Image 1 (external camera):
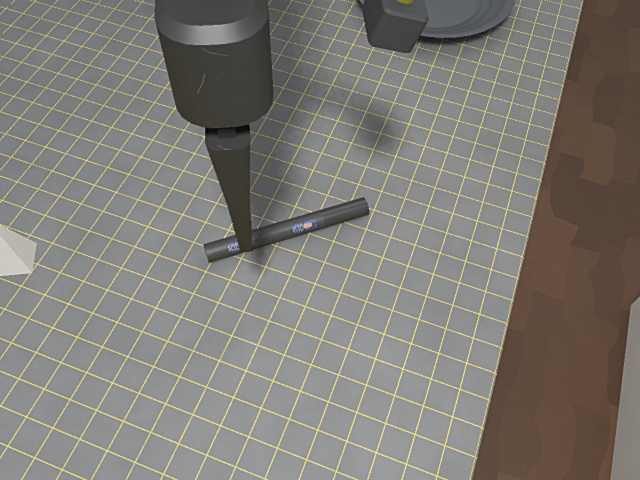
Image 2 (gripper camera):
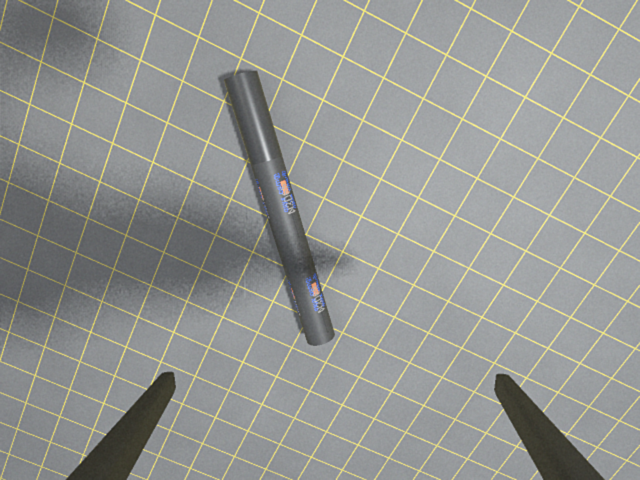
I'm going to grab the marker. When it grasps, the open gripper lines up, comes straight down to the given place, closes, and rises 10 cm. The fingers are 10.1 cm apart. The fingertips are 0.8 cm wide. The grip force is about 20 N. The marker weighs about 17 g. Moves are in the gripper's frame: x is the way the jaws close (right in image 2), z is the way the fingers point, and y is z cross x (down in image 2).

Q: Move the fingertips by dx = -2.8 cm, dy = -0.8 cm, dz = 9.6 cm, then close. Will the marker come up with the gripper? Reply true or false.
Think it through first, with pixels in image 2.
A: Open fingertips: (183, 258) and (375, 258)
Their height above the table: 0.7 cm
Way in: clear.
The fingers overlap it by 0.9 cm from their tips.
Width at the pads: 1.7 cm
Once gripped, the pads press on it about 5° from head-on.
Weight: about 17 g
Center of mass: (284, 217), 2.3 cm horizontally from the middle of where it's gripped
The pads can hold that.
Answer: true

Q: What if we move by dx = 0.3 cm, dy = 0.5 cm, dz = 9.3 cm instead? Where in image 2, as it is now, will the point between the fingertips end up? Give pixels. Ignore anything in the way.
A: (339, 282)

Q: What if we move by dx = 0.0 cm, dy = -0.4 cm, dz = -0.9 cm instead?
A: (333, 386)
